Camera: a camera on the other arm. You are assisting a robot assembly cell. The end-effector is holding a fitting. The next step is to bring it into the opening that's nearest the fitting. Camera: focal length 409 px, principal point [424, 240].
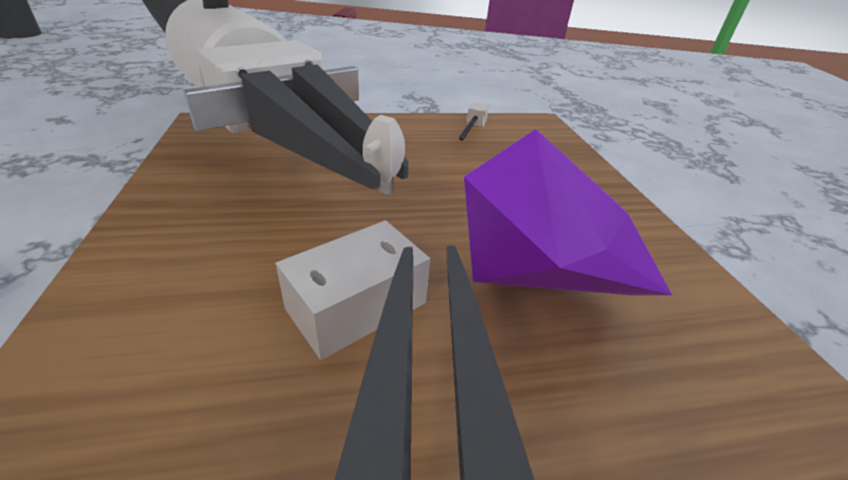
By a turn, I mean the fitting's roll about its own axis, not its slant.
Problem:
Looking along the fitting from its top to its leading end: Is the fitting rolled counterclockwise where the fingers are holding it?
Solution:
yes
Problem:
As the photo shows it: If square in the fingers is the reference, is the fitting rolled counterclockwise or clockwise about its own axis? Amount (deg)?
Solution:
counterclockwise, 25°
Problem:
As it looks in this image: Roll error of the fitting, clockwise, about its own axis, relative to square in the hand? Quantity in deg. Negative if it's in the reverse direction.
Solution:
-25
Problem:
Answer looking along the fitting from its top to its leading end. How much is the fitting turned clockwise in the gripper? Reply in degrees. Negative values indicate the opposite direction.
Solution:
-25
